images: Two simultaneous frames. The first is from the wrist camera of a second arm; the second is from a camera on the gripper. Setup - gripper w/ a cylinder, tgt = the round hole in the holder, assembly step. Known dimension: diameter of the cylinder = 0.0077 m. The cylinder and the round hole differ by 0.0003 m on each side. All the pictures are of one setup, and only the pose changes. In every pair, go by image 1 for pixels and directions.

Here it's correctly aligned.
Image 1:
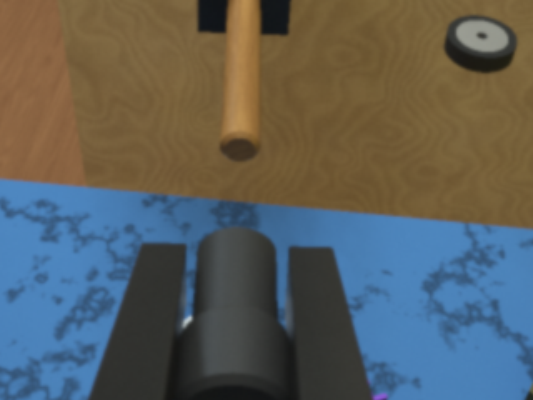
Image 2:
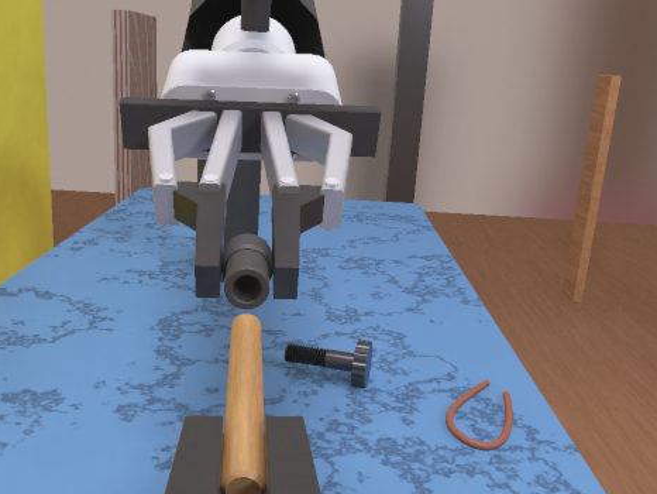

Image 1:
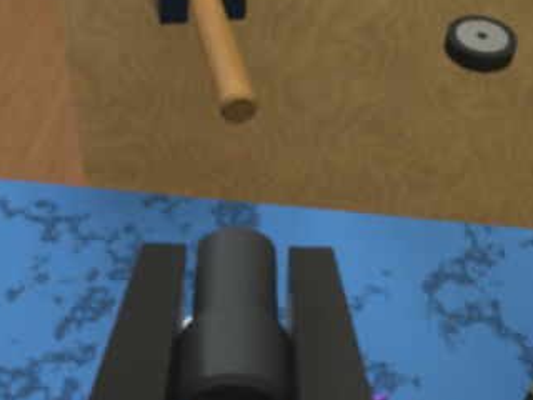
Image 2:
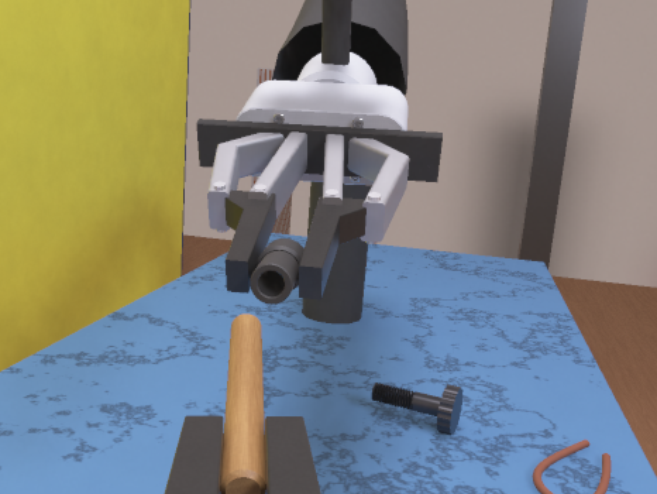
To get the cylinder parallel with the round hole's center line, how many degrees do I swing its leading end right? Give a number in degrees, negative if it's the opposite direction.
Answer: -12

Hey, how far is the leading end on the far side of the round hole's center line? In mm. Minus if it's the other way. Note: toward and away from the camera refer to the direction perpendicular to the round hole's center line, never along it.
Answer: 0.0

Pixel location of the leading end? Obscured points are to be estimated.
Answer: (240, 110)
